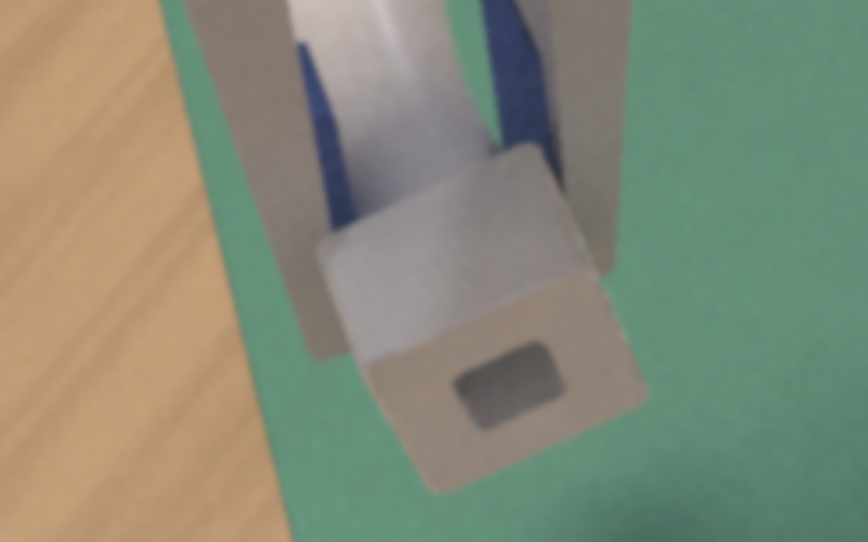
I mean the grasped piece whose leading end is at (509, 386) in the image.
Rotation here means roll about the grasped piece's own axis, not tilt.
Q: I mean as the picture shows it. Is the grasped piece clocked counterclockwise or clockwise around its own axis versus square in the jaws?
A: counterclockwise

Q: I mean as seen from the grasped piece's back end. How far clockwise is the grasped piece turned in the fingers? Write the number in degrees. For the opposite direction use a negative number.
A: 12

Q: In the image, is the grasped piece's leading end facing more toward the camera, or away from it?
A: toward
